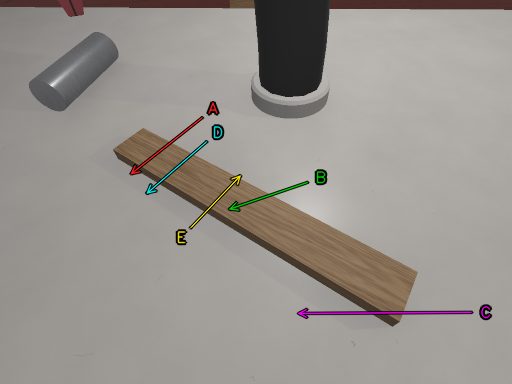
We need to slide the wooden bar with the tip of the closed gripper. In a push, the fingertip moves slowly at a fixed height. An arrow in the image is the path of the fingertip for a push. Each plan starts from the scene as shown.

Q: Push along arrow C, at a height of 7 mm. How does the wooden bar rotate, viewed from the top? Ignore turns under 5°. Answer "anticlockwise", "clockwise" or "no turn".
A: clockwise

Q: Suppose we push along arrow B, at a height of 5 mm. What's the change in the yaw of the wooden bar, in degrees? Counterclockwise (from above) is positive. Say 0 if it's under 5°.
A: 0
